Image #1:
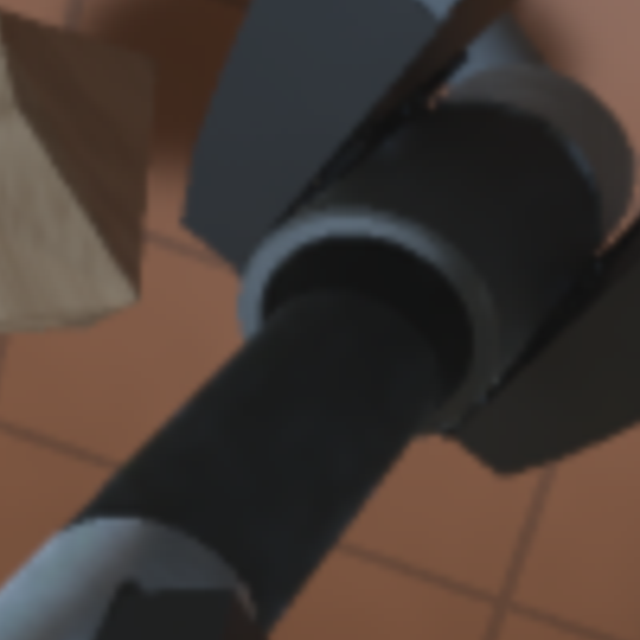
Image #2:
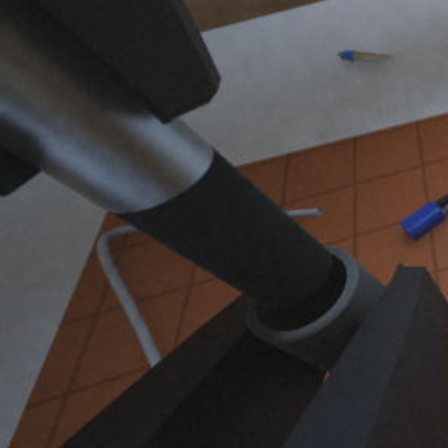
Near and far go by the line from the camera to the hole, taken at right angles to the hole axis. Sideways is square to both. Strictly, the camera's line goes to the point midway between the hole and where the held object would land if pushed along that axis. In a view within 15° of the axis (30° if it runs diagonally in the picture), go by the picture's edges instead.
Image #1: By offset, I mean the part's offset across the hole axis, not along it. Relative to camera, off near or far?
Far
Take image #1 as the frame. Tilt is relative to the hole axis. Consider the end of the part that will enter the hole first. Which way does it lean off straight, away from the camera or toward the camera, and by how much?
Toward the camera, 2°
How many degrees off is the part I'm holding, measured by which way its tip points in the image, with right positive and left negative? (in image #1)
-2°
